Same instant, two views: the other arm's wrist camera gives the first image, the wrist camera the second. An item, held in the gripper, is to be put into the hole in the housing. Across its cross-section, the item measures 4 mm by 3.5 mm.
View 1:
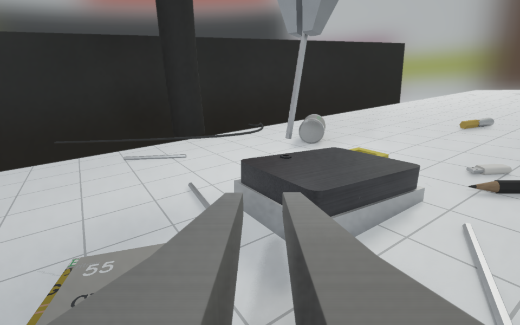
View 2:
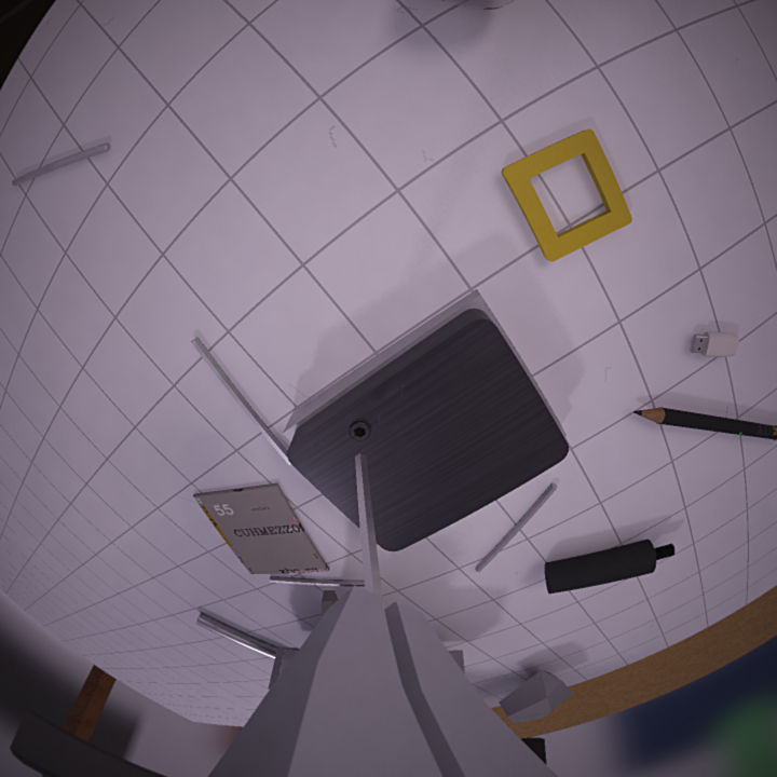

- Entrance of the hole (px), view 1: (285, 155)
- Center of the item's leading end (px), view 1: (288, 138)
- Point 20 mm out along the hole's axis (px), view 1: (287, 124)
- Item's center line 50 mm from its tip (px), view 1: (301, 54)
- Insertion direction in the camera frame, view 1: [-0.01, 0.97, 0.25]
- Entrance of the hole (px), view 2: (359, 432)
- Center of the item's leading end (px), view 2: (360, 458)
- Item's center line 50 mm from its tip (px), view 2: (371, 570)
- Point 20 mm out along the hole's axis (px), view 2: (354, 466)
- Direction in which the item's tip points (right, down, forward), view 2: [-0.10, -0.35, 0.93]
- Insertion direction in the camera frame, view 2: [0.01, -0.43, 0.90]
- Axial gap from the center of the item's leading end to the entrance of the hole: 11.5 mm
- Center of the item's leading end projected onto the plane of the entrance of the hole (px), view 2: (363, 439)
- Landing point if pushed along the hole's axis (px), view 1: (287, 156)
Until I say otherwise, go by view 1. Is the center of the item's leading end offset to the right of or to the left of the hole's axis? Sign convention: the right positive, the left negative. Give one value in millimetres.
1.2
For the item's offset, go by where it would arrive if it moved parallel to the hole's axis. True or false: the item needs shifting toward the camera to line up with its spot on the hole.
False
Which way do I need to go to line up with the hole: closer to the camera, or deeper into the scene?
Deeper into the scene.
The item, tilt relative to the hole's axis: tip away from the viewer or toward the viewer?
Toward
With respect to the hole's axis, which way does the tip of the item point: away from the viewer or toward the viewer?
Toward
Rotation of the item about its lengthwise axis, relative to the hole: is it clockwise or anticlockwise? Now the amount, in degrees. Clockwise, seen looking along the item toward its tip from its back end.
Clockwise, 4°
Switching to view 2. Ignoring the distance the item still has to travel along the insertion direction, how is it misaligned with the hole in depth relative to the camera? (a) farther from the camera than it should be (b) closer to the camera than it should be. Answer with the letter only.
a
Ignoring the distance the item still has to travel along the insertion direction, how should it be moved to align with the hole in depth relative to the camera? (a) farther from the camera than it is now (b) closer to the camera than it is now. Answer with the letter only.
b
